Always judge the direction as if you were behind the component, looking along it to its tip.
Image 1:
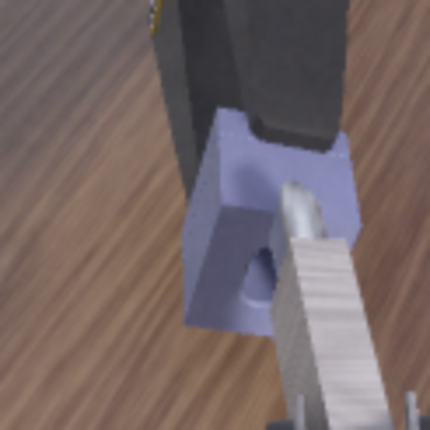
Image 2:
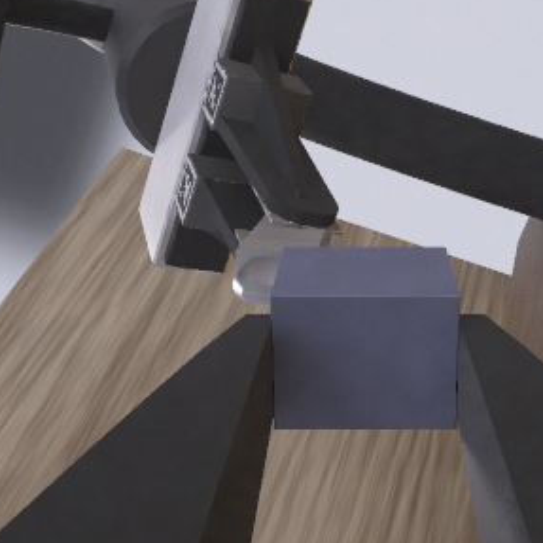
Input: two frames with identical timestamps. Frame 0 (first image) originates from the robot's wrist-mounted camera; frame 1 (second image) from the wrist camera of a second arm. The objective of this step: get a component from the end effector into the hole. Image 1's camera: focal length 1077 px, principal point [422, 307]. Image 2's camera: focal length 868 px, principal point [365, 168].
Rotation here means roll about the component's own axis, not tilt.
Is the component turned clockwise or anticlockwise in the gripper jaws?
Clockwise
